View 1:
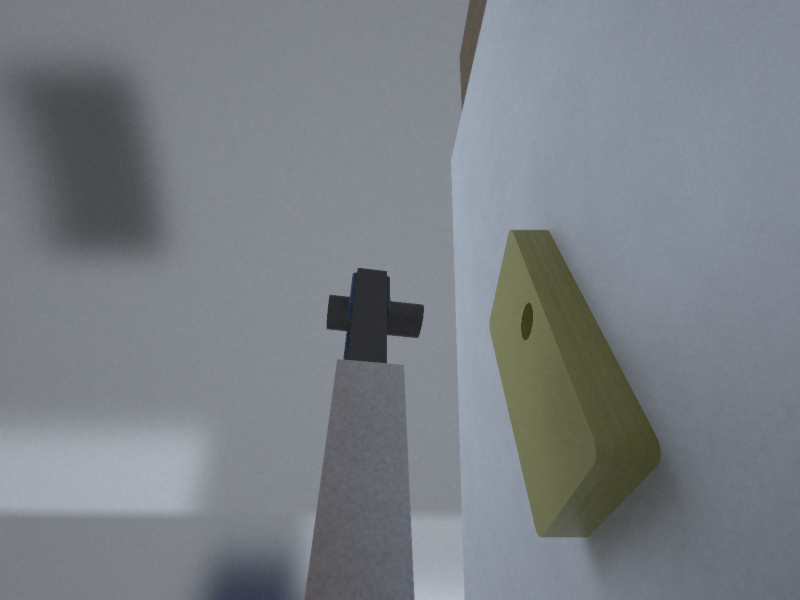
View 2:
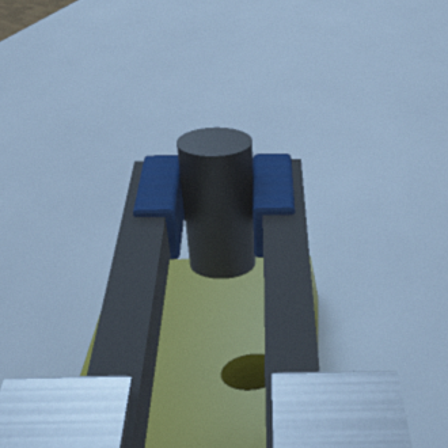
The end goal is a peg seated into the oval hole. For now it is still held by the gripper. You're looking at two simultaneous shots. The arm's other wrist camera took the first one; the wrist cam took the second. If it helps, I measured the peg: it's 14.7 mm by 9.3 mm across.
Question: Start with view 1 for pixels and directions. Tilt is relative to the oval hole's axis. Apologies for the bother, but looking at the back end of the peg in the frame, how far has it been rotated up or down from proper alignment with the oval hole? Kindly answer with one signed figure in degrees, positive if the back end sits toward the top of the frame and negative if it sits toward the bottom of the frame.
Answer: +5.5°

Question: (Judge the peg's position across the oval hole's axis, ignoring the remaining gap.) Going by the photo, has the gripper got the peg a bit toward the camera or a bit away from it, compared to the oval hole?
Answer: A bit toward the camera, 1 mm.

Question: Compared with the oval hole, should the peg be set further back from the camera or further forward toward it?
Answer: Further back

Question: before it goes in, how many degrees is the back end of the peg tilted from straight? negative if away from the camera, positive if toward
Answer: +7.3°

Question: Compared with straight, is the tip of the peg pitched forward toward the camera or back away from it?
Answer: The tip is pitched back away from the camera.
